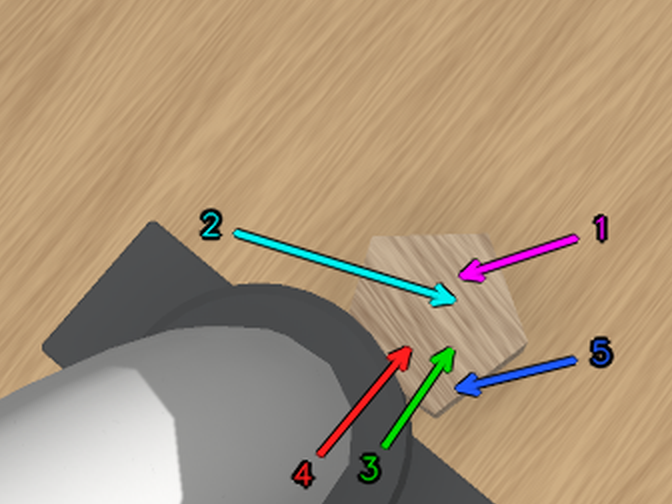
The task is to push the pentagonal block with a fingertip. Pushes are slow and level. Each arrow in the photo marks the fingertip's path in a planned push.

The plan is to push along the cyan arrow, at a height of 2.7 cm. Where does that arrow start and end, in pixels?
From [236, 233] to [451, 299]

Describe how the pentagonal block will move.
It slides, and turns clockwise by about 30° (seen from above).
